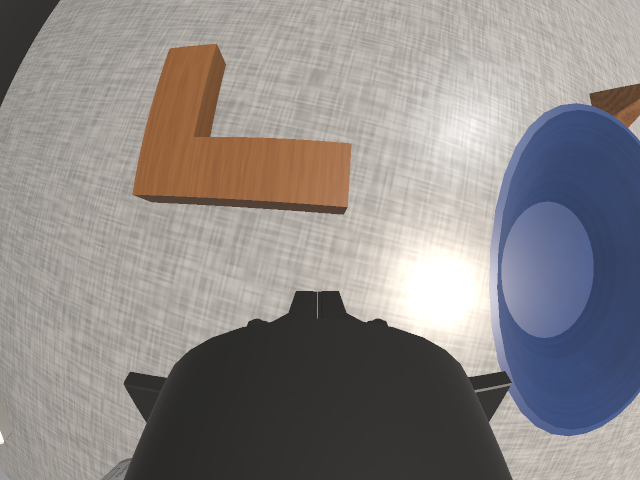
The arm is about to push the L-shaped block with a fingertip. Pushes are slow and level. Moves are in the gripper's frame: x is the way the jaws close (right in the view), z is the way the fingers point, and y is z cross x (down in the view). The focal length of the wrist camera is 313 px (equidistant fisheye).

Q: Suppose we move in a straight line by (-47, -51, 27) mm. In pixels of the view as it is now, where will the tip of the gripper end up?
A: (216, 172)

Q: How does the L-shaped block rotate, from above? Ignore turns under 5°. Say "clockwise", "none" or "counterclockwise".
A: none

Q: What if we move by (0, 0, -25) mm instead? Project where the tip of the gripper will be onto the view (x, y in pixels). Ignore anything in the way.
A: (317, 339)

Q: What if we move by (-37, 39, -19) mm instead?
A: (238, 389)

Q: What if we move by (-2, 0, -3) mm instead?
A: (313, 304)

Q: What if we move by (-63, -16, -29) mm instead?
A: (144, 303)

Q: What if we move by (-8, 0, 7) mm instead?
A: (299, 291)
